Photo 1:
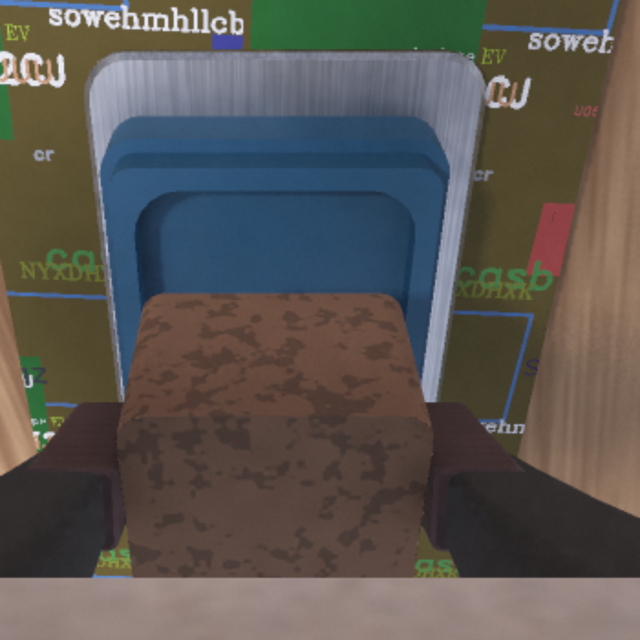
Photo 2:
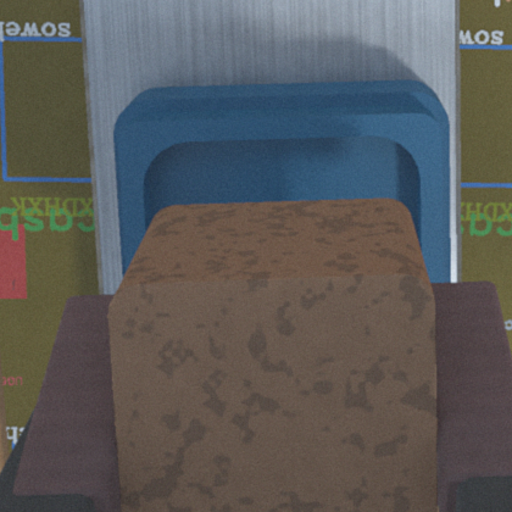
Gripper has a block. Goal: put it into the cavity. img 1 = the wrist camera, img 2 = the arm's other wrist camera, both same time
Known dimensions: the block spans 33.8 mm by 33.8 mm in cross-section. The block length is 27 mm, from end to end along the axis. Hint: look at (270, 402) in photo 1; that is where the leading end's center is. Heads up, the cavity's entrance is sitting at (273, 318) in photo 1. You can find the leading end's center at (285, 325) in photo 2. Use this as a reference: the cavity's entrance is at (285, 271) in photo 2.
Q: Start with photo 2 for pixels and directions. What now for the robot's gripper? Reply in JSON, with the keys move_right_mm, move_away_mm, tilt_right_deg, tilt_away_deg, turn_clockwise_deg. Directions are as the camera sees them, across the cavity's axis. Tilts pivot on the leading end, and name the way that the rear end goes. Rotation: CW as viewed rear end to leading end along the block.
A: {"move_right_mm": -0.6, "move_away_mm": 1.0, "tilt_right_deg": 0, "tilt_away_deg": 0, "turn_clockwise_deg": 0}
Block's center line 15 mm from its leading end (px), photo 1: (272, 469)
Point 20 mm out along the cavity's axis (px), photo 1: (276, 389)
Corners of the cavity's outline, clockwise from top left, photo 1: (130, 190), (420, 190), (393, 425), (151, 425)
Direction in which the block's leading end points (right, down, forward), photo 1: [0.00, -0.62, 0.79]
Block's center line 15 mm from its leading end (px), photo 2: (281, 378)
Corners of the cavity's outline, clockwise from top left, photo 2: (140, 143), (420, 134), (423, 394), (155, 404)
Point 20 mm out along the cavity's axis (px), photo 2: (280, 326)
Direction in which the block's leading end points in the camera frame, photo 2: [-0.04, -0.17, 0.99]
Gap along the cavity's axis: 22 mm
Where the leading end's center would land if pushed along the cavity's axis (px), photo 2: (290, 266)
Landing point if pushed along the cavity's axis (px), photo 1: (269, 323)
